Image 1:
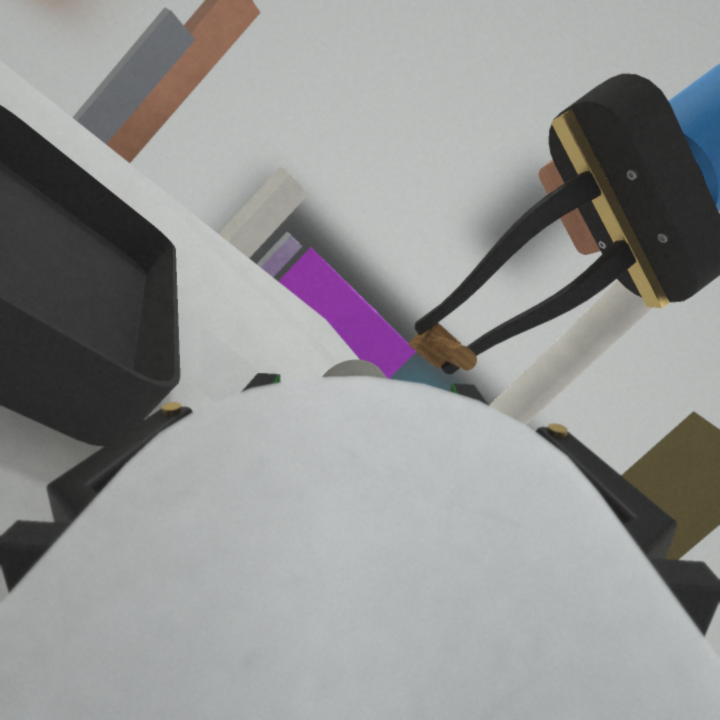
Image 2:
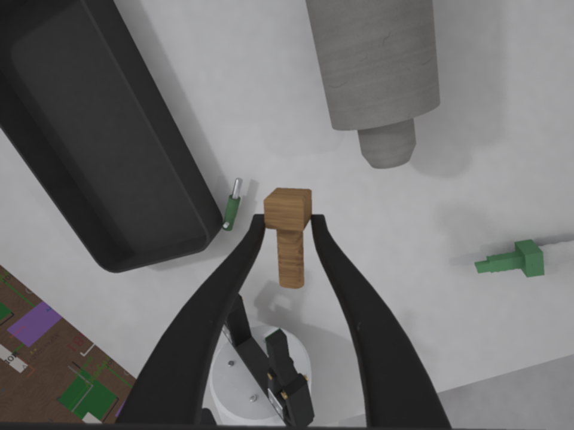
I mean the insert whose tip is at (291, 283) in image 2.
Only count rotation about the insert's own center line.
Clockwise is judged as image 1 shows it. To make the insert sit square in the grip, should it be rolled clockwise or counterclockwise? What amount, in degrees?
15° clockwise
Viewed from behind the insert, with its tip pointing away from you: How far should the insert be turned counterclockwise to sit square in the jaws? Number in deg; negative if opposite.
15
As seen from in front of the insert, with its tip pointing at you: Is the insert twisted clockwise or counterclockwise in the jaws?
Counterclockwise
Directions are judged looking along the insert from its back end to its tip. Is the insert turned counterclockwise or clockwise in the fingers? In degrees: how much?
15° clockwise
